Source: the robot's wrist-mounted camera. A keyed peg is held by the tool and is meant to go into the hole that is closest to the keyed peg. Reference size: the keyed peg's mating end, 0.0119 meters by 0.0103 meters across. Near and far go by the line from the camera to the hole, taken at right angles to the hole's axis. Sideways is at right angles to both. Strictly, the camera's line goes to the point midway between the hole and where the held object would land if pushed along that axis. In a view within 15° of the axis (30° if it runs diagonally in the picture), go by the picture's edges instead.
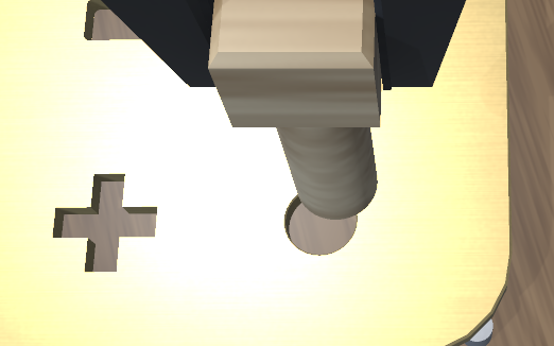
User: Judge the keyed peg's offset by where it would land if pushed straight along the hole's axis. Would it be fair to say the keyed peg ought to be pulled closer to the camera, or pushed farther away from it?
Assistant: pushed

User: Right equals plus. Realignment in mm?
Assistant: -4 mm

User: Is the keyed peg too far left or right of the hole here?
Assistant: right

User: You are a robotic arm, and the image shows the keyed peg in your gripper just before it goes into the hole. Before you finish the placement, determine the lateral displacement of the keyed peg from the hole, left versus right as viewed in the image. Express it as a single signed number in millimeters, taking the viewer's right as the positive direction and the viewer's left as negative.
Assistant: +4 mm

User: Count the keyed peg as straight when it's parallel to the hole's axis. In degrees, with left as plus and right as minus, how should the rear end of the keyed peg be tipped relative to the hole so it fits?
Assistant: +3°

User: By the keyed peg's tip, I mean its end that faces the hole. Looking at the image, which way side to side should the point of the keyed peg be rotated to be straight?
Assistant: Right

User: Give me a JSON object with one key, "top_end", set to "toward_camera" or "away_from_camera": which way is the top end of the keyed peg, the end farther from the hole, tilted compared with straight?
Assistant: {"top_end": "away_from_camera"}
